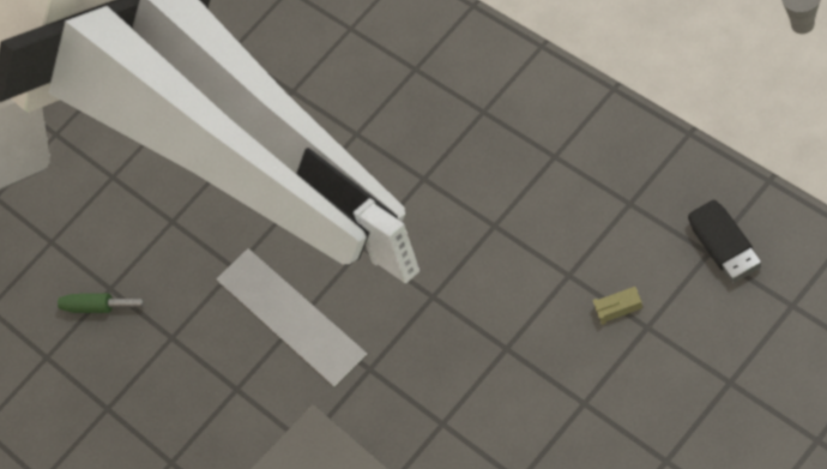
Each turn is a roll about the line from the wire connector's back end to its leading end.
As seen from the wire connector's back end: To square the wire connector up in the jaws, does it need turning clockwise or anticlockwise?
anticlockwise
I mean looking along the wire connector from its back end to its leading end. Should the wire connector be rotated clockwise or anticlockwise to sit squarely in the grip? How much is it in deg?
anticlockwise, 26.7 deg
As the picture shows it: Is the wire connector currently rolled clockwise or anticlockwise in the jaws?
anticlockwise
